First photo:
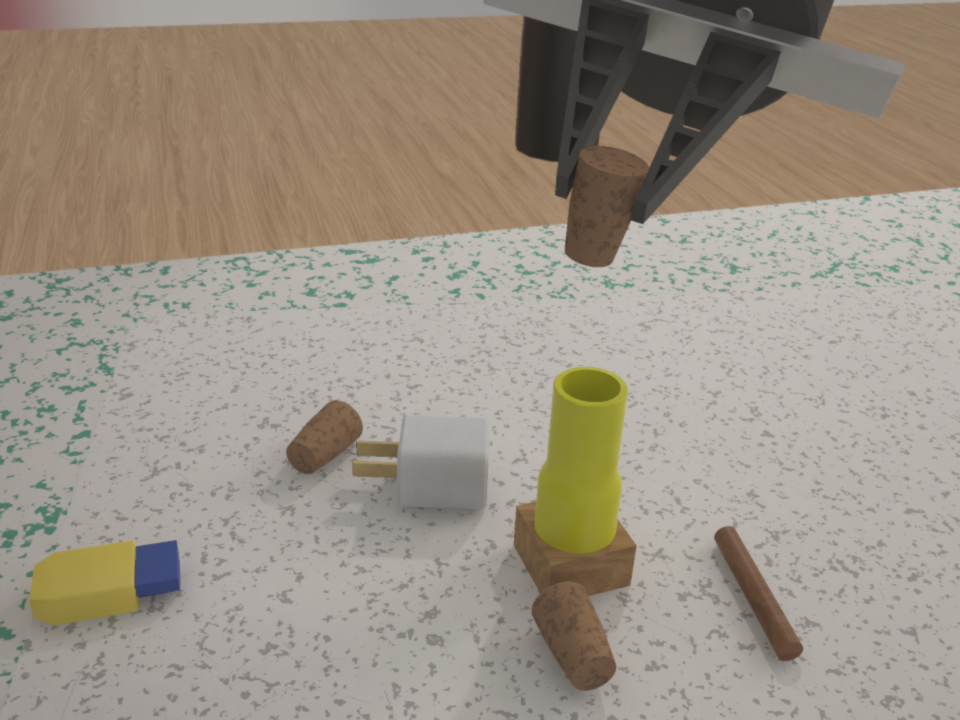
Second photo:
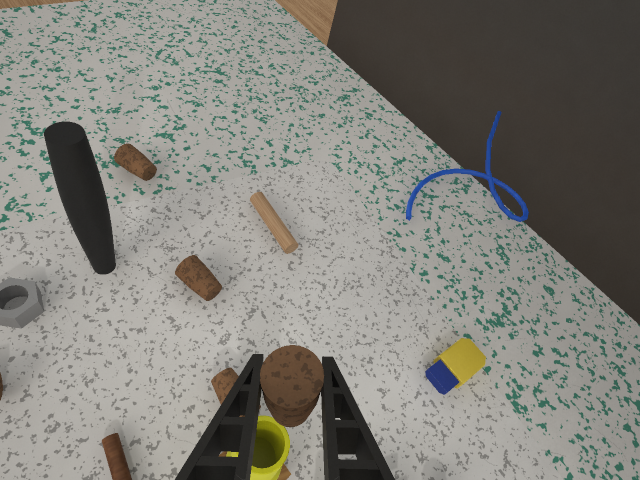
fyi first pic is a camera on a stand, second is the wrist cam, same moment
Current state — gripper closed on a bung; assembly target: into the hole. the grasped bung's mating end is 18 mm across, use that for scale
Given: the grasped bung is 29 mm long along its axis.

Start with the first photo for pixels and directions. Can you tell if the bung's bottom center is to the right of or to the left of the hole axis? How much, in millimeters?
5 mm left
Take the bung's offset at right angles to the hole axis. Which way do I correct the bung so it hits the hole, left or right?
right
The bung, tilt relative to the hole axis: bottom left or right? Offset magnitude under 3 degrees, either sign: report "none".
left
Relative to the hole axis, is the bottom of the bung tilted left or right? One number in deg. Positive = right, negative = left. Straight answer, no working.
-8
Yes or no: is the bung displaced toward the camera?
Yes
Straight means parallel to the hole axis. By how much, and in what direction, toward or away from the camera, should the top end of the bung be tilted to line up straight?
2° away from the camera
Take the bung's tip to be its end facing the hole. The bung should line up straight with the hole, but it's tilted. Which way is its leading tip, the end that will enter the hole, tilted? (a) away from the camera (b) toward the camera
a
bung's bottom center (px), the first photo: (588, 254)
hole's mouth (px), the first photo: (590, 385)
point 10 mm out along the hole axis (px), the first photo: (593, 357)
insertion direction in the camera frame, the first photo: [-0.03, 0.85, 0.52]
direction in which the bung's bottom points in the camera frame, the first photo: [-0.17, 0.81, 0.56]
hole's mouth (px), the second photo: (263, 443)
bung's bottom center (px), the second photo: (290, 405)
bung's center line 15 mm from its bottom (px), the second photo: (291, 391)
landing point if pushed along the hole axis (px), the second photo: (273, 437)
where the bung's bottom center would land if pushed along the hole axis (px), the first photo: (575, 387)
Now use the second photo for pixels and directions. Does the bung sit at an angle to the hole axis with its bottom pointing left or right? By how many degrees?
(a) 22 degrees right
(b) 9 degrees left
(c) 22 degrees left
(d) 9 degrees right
d
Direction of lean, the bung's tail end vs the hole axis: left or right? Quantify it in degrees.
9 degrees left
